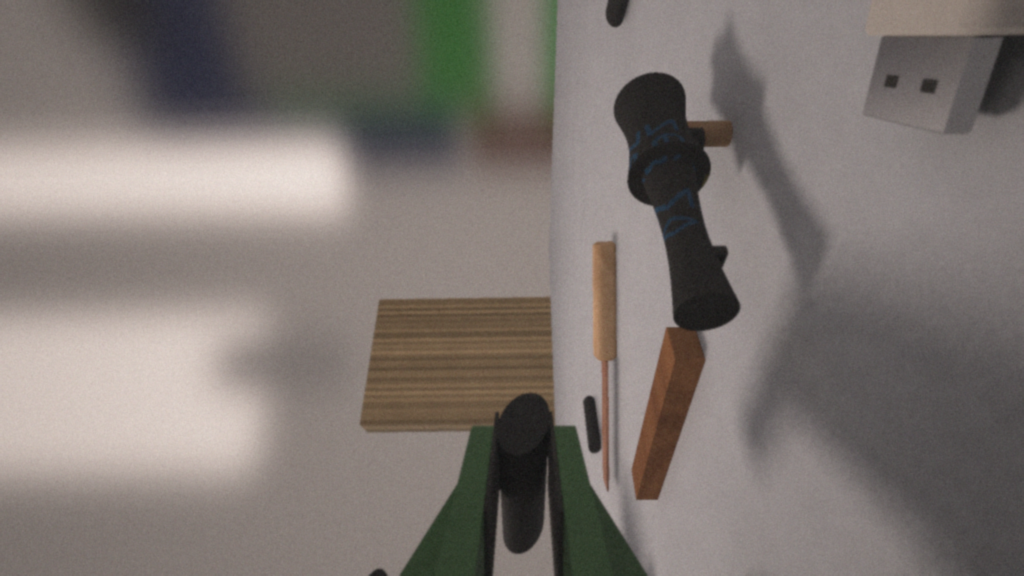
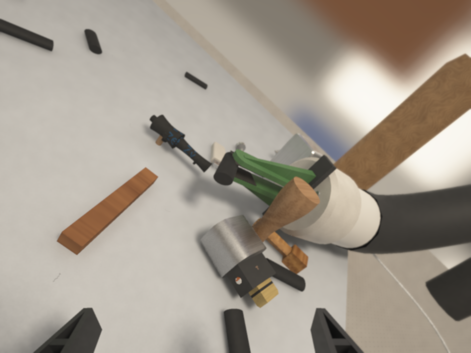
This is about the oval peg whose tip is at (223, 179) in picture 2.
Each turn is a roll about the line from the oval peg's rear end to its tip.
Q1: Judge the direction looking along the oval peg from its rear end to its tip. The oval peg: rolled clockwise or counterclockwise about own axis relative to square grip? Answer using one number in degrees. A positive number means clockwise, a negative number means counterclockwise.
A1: +19.5
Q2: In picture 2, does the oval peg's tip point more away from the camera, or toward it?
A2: Toward
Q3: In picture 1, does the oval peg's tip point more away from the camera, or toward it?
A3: Away
